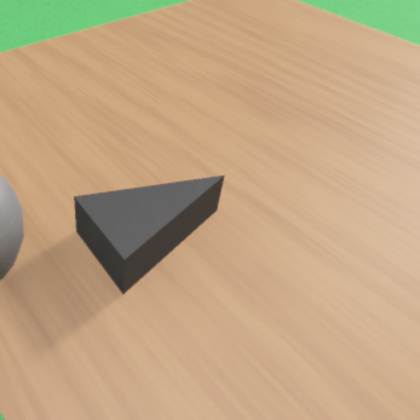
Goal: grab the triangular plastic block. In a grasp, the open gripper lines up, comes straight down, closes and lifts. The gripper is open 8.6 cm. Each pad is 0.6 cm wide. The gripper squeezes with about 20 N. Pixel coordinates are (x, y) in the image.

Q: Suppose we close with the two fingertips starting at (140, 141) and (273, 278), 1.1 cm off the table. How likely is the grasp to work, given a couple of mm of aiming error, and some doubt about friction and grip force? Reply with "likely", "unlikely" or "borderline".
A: likely
